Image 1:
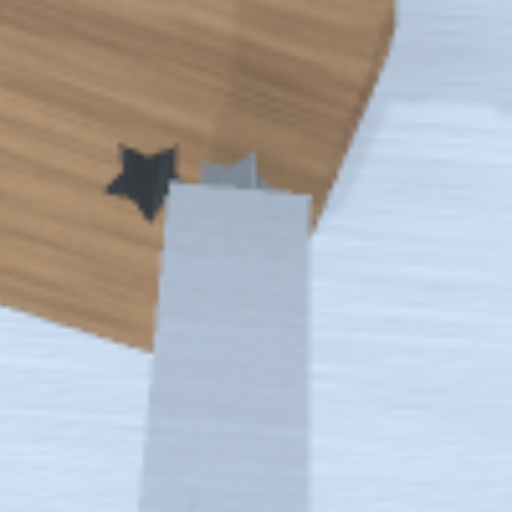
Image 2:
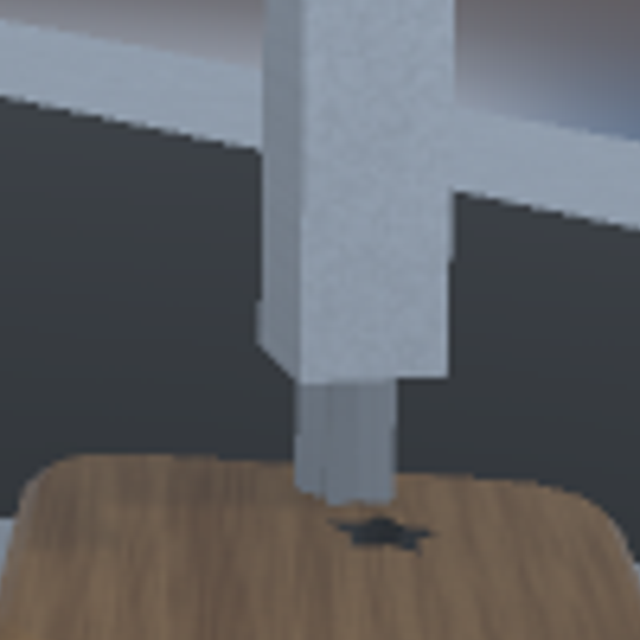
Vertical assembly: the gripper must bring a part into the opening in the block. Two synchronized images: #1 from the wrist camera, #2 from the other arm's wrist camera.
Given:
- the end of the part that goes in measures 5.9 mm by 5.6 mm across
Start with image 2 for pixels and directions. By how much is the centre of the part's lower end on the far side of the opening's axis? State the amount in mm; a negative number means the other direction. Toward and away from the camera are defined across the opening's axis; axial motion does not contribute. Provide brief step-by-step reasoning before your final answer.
Image 2: tip at (349, 492), opening at (383, 533)
Image 1: tip at (236, 188), opening at (149, 180)
Let g be the gap along the axis, d the offset away from image 2's camera, and s the offset to the right in image 2
s ≈ -2.1 mm
In image 2 it looks 2.1 mm out along the axis: 0.94 g + 0.33 d = 2.1
In image 1 it looks 5.9 mm across the axis (right is positive): 0.98 d - 0.21 s = 5.9
Solving: g = 0.3 mm, d = 5.6 mm
Final answer: 5.6
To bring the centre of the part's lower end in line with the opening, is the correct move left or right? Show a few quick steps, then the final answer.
Tip at (349, 492), opening at (383, 533)
Gap along the axis ≈ 0.3 mm
Pushed straight in, it lands at (348, 497)
Its miss has a component of 38.2 px left
Scale that way ≈ 17.9 px/mm
Offset = 38.2 / 17.9 = 2.1 mm
Final answer: right
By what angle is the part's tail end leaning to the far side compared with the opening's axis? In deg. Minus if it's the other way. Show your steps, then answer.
If it were straight, the part would be seen about 72° from end-on
It's seen about 73° from end-on
Its tail end leans 73 - 72 = 1° to the far side, so its tip points to the near side
Final answer: 1
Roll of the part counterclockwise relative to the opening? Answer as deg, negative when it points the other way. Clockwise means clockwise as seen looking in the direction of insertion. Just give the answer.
14
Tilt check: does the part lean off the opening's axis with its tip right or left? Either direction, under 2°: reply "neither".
right
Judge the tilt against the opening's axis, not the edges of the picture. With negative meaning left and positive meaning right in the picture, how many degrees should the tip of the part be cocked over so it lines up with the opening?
-4°
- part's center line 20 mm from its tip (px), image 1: (229, 348)
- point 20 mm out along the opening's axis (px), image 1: (116, 355)
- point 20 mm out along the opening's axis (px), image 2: (418, 178)
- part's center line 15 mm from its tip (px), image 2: (353, 233)
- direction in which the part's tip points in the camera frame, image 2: [-0.02, 0.99, 0.16]
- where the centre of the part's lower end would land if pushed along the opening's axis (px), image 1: (237, 186)
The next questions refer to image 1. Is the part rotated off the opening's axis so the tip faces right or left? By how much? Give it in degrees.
2° left
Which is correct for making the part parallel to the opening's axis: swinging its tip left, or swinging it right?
right
